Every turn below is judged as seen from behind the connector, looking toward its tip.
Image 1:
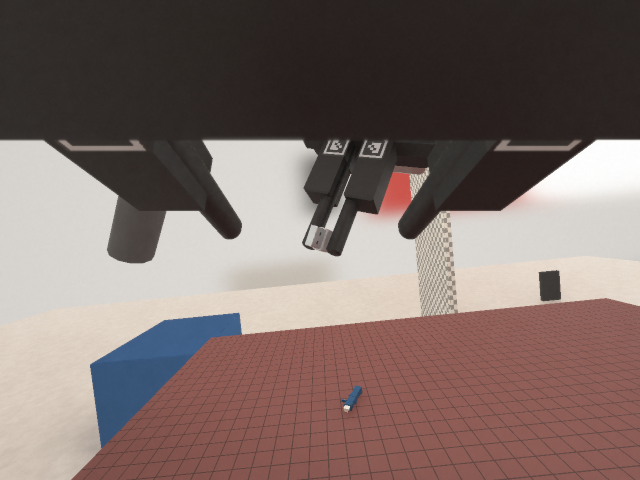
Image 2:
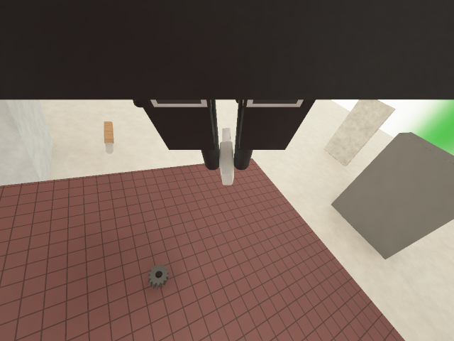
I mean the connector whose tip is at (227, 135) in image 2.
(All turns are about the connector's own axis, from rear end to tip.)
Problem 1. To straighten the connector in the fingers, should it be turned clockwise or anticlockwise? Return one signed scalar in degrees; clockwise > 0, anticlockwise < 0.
5
